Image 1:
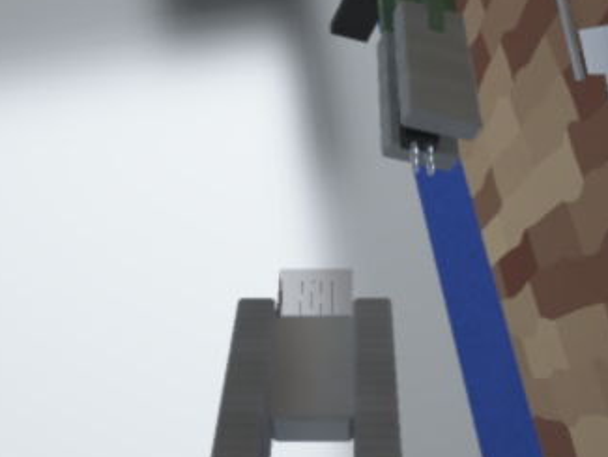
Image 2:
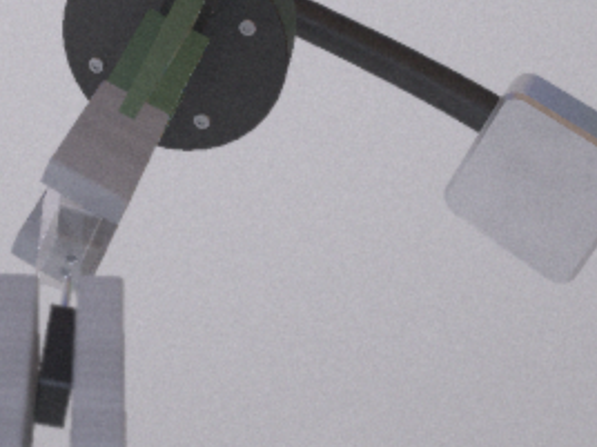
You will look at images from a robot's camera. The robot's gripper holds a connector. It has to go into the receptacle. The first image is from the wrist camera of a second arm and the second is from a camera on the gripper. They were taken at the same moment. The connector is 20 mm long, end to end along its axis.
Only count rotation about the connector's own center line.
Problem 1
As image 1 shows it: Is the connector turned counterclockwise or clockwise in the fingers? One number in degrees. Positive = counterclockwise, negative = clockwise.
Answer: 8.4

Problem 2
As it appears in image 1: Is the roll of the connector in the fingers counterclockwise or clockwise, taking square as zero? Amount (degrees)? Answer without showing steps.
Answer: Counterclockwise, 8.4 deg

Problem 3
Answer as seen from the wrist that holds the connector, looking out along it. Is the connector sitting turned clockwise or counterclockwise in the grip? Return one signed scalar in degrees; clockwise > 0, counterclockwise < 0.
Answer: 8.4
